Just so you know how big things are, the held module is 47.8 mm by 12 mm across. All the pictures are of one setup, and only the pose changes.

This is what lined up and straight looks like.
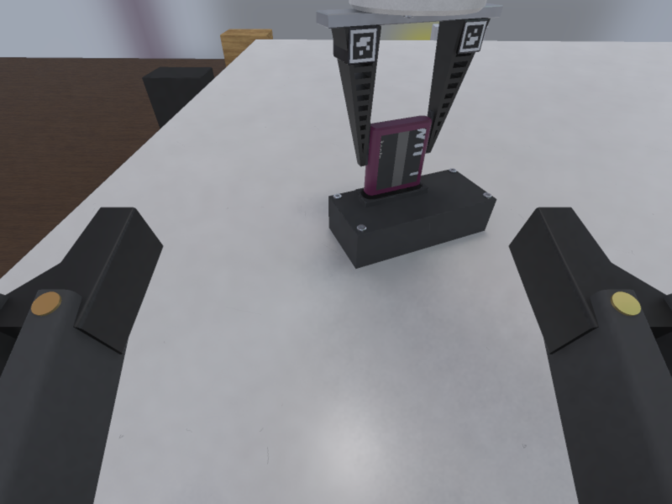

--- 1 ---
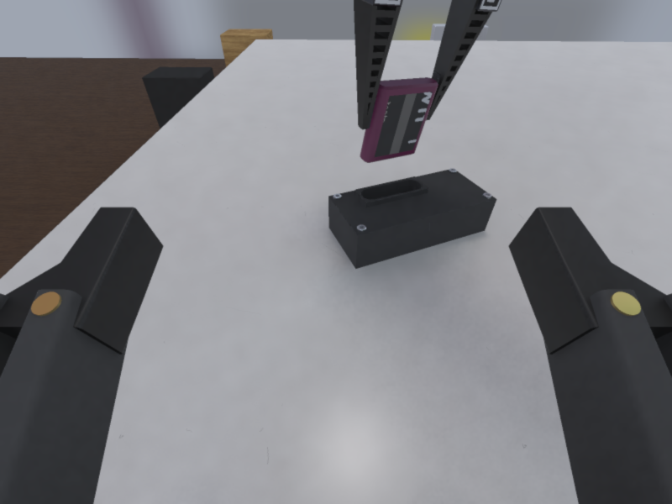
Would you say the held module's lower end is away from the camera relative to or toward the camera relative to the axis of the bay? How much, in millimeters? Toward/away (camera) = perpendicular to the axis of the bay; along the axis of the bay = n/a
away, 1 mm
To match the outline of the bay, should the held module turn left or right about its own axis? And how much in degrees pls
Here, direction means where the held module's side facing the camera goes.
left, 8 degrees
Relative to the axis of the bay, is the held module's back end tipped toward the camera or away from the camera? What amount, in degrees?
toward, 3 degrees
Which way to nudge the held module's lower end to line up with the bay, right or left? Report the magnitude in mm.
right, 6 mm
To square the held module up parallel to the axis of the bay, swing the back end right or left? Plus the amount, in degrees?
left, 8 degrees
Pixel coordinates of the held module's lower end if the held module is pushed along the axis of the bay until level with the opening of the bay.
[384, 186]
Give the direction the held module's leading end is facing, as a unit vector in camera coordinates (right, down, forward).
[-0.14, 0.68, 0.72]

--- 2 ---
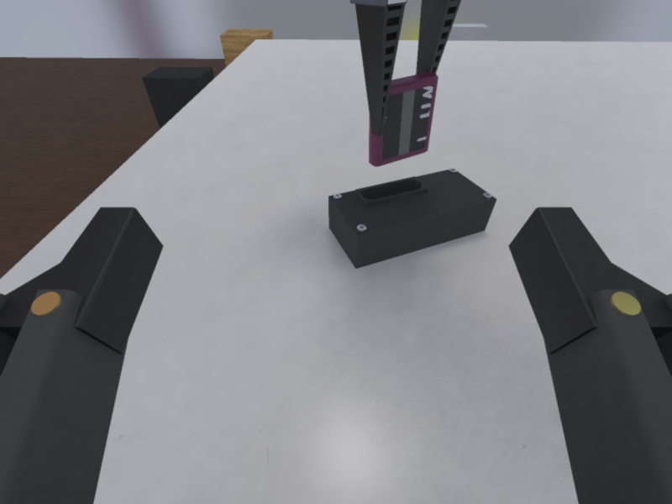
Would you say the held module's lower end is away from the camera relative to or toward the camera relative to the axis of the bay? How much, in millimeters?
toward, 2 mm
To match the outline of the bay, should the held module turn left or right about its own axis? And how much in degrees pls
left, 3 degrees
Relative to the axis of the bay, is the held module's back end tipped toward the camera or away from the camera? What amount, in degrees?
toward, 2 degrees
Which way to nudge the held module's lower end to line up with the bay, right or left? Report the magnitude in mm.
left, 2 mm
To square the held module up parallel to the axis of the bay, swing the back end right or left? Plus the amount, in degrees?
right, 3 degrees
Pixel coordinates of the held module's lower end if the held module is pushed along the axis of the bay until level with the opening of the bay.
[394, 190]
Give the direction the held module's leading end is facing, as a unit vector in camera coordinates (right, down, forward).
[0.06, 0.73, 0.68]

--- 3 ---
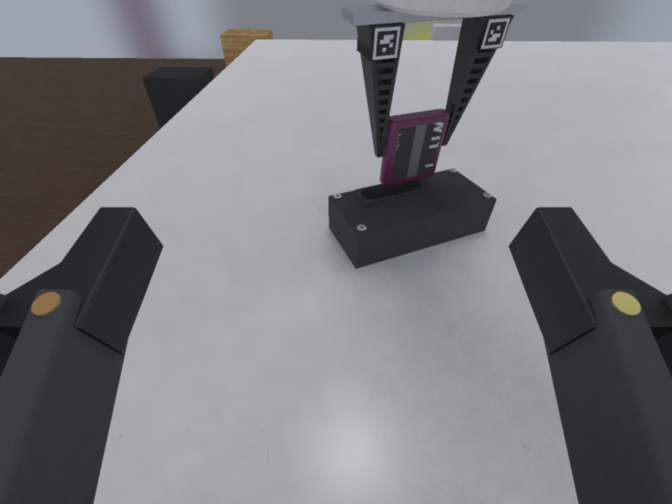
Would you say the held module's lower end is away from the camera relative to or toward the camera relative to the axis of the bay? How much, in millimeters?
away, 15 mm
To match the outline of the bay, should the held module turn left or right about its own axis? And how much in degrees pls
right, 3 degrees
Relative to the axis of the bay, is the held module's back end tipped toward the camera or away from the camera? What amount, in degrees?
toward, 4 degrees
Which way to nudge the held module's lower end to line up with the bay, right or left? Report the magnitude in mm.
left, 11 mm
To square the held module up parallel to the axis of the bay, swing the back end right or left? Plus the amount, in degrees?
left, 1 degree
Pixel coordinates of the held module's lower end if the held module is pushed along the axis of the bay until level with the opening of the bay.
[406, 180]
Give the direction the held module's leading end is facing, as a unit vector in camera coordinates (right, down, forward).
[-0.01, 0.70, 0.72]
